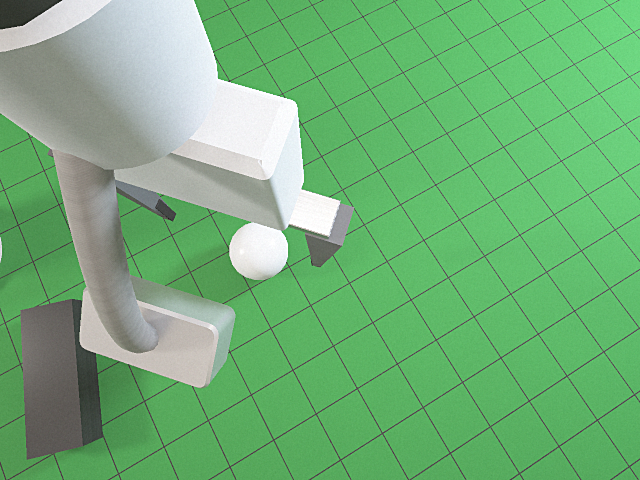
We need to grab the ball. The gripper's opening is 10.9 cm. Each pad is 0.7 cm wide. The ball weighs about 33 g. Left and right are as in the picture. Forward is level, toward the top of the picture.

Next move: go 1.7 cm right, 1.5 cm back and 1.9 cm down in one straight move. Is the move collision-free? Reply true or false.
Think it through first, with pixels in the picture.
Path of the gripper's tip: (242, 239) to (268, 263)
Height above the table: 5.2 cm to 3.2 cm
Nothing is in the way.
Answer: true
